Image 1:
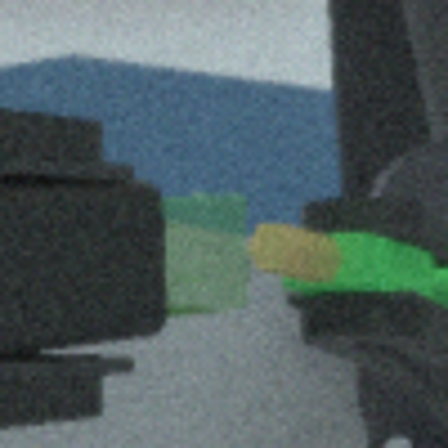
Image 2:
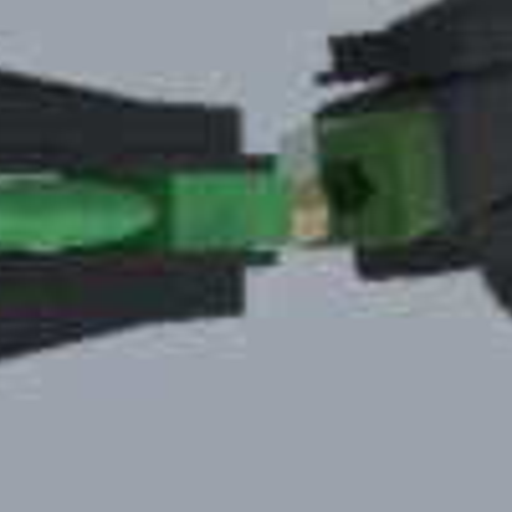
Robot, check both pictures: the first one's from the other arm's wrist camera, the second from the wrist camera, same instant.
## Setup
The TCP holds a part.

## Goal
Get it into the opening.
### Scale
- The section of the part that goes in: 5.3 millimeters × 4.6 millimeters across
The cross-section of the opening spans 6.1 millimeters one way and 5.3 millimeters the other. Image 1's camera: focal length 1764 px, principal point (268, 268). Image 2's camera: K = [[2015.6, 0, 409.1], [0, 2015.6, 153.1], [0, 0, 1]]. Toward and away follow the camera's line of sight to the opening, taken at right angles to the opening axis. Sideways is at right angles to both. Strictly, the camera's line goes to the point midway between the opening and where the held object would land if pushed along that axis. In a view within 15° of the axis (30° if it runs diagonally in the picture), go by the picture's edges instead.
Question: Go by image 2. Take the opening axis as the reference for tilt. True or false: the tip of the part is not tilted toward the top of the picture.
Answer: True
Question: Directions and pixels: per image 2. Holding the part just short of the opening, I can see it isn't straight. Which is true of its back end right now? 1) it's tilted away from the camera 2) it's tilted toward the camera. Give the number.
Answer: 1
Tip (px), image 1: (268, 246)
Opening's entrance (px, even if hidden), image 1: (201, 251)
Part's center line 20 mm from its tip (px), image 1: (357, 269)
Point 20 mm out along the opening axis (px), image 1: (319, 243)
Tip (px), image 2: (303, 209)
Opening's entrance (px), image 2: (343, 189)
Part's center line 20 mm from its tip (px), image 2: (184, 211)
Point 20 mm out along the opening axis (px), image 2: (266, 228)
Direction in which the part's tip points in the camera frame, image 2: [0.39, 0.02, 0.92]
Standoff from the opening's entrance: 11.0 mm
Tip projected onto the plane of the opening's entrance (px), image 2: (343, 189)
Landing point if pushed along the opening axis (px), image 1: (201, 251)
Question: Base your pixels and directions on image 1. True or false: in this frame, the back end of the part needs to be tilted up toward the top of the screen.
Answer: True
